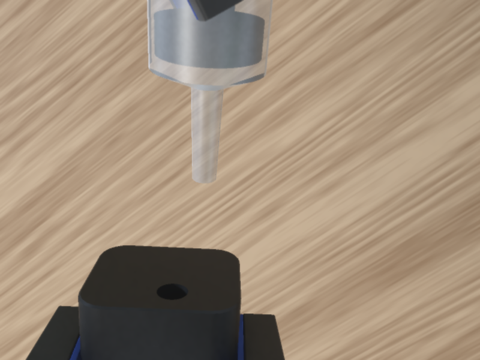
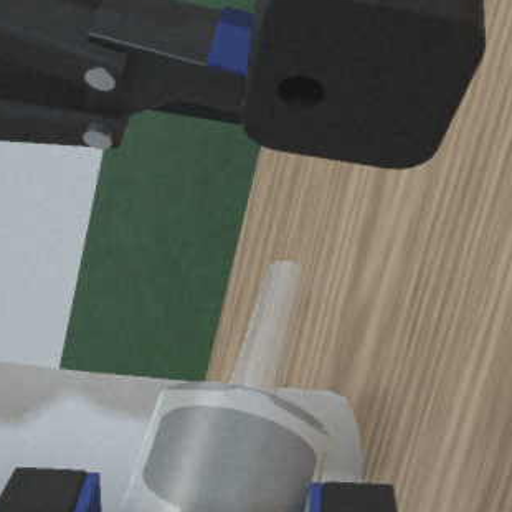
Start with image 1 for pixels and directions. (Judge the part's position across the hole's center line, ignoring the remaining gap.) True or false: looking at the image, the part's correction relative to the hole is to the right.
False
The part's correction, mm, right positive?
-5.5 mm
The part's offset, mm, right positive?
5.5 mm
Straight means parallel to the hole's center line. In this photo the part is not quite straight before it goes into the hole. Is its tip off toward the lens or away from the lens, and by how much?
Away from the lens, 9.8°
